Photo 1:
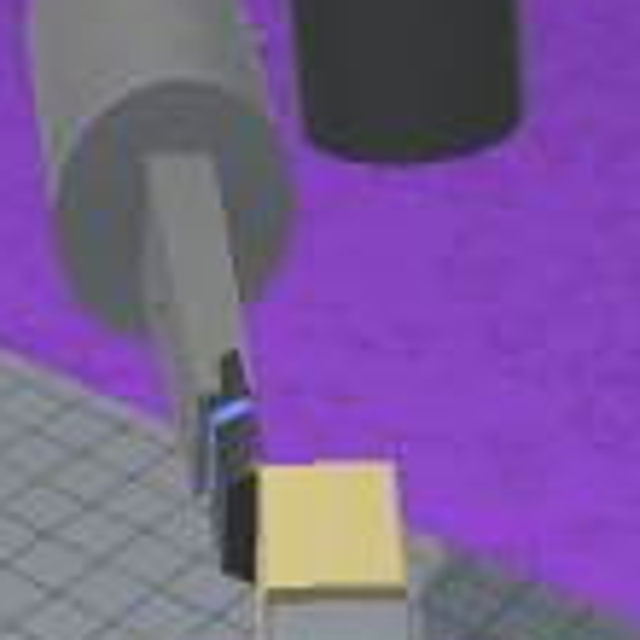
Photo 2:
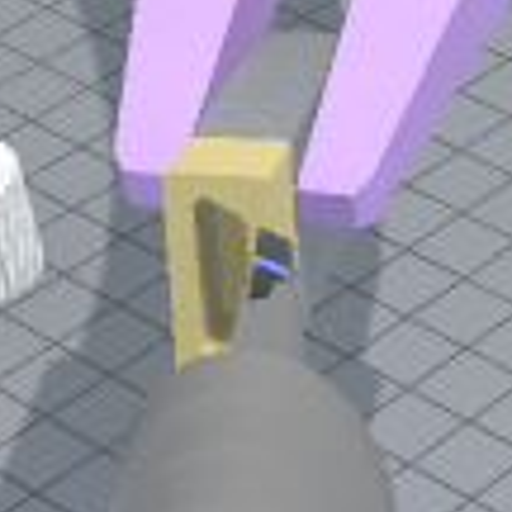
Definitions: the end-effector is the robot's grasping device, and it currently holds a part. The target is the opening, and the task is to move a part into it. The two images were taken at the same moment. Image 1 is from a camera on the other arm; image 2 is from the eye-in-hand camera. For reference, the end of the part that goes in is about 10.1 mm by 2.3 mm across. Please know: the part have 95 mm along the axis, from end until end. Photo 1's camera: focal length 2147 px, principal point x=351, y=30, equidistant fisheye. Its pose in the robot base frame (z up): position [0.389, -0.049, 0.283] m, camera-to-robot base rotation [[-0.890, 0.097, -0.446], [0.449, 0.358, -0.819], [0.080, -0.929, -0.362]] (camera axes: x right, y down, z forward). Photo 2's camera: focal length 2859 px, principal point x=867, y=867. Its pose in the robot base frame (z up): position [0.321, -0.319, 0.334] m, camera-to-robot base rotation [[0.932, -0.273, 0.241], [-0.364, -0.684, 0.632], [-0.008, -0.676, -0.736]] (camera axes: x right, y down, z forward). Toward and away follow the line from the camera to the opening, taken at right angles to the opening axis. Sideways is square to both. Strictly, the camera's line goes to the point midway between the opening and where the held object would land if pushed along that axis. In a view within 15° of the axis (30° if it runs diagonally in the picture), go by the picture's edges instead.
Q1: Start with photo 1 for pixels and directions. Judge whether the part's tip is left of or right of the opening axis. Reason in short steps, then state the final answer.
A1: Tip at x=243, y=529, opening at x=322, y=548
Gap along the axis ≈ 1.6 mm
Pushed straight in, it lands at x=244, y=549
Its miss has a component of 78.6 px left
Scale that way ≈ 17.02 px/mm
Offset = 78.6 / 17.02 = 4.6 mm
So: left
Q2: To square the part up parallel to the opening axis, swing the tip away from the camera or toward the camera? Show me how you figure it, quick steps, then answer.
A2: Tip at x=243, y=529
50 mm back along its center line: x=145, y=79
If it were straight, that would be at x=221, y=13
The difference has a component of 55.3 px away from the camera
At about 10.18 px/mm, that's 55.3 / 10.18 = 5.4 mm
Its rear end leans asin(5.4 / 50) = 6° that way, so its tip points toward the camera
So: away
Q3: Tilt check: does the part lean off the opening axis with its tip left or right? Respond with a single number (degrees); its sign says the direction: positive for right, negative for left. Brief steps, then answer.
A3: Tip at x=243, y=529
50 mm back along its center line: x=145, y=79
If it were straight, that would be at x=221, y=13
The difference has a component of 80.4 px left
At about 12.95 px/mm, that's 80.4 / 12.95 = 6.2 mm
Its rear end leans asin(6.2 / 50) = 7° that way, so its tip points right
So: 7
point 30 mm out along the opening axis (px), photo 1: x=296, y=204
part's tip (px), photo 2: x=282, y=288
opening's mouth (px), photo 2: x=222, y=278
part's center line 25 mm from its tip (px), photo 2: x=263, y=461
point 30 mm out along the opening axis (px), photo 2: x=132, y=437
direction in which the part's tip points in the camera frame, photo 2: [-0.11, -0.61, 0.78]
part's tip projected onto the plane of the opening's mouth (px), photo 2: x=286, y=281
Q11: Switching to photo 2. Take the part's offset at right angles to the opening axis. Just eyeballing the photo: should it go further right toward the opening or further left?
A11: It should go further left.
